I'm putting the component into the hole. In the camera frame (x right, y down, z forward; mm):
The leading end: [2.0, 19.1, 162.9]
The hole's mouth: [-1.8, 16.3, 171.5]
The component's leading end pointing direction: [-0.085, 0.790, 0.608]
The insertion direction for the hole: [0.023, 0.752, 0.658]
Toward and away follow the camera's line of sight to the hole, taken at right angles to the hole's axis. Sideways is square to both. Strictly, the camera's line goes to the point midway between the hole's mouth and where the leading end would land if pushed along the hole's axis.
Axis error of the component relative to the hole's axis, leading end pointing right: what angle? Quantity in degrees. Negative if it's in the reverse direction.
-6
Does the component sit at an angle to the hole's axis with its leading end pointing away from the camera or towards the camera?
Towards
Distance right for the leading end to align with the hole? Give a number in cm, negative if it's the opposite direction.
-0.37
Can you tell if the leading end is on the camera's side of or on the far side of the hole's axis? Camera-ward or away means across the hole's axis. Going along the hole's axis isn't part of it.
Camera's side
